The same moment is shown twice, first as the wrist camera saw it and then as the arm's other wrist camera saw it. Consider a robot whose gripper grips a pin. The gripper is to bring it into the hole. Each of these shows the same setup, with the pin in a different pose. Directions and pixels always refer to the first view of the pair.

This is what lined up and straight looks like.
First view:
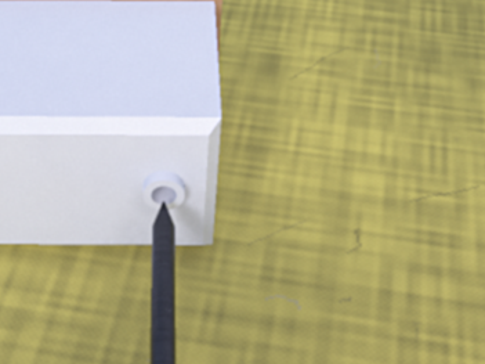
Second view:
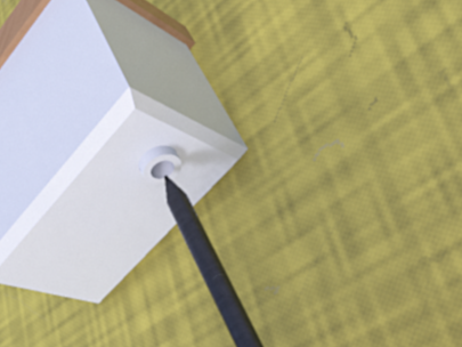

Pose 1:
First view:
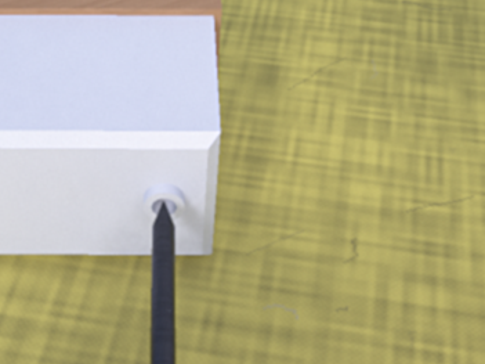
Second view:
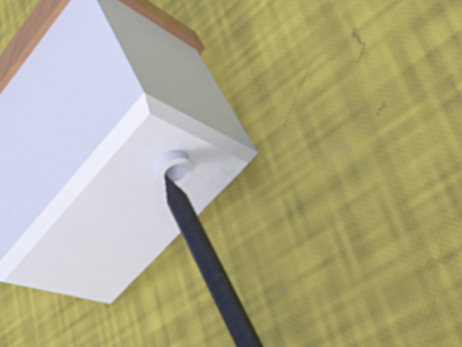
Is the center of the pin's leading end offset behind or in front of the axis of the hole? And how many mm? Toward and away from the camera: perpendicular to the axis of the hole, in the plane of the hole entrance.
in front, 3.3 mm
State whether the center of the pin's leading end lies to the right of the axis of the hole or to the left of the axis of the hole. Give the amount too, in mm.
0.0 mm
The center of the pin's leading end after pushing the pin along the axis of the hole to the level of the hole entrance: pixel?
(163, 193)
